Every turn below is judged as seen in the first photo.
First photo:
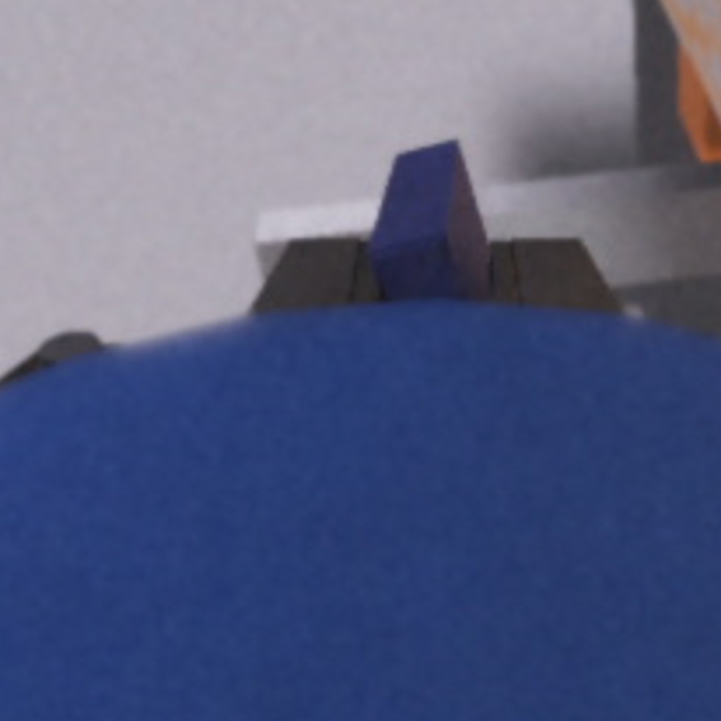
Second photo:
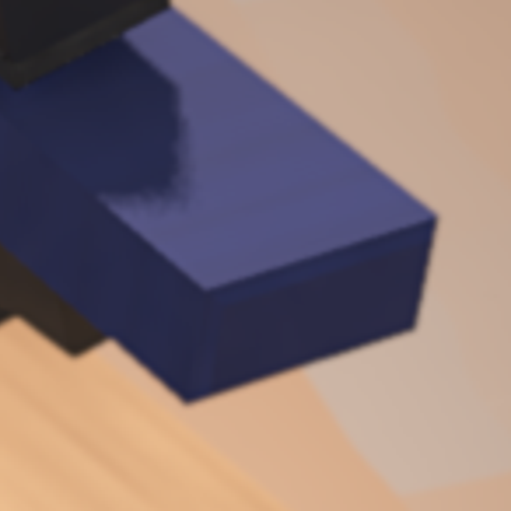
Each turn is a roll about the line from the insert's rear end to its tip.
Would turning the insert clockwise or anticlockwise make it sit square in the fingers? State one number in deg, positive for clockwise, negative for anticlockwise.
16

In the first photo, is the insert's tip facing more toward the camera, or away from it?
away

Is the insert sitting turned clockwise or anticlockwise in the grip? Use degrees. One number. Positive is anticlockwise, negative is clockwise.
16

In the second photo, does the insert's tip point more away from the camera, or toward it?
toward
